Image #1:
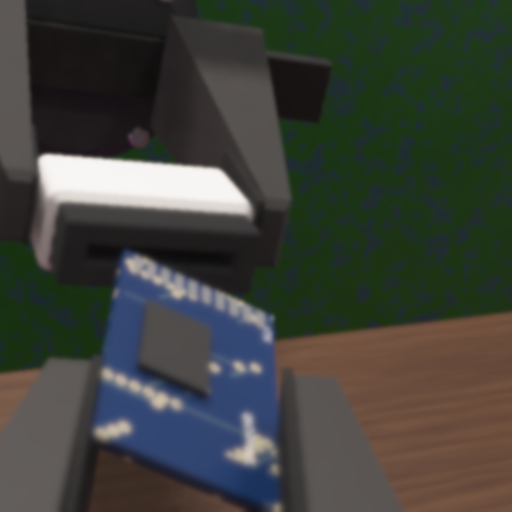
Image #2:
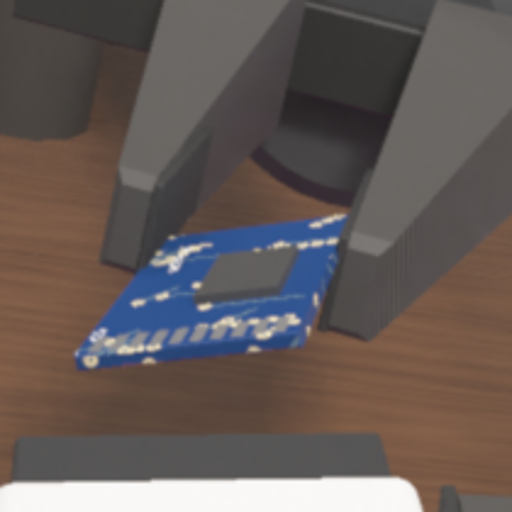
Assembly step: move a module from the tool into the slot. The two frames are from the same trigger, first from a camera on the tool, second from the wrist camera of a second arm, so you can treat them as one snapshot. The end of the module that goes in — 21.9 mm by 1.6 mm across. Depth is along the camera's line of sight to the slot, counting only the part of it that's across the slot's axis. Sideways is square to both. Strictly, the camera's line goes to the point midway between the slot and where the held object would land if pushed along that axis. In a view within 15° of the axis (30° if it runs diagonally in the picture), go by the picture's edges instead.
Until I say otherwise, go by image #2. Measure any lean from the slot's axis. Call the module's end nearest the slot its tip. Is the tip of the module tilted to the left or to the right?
The tip is tilted to the left.

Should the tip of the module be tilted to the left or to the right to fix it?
The tip should be tilted to the right.

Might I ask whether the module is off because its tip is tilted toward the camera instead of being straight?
Yes

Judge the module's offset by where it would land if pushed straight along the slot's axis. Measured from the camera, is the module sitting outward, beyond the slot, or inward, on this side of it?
Inward

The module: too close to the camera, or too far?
Too close

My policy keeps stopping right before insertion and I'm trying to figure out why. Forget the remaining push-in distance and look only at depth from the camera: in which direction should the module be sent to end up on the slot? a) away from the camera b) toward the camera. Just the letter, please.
a
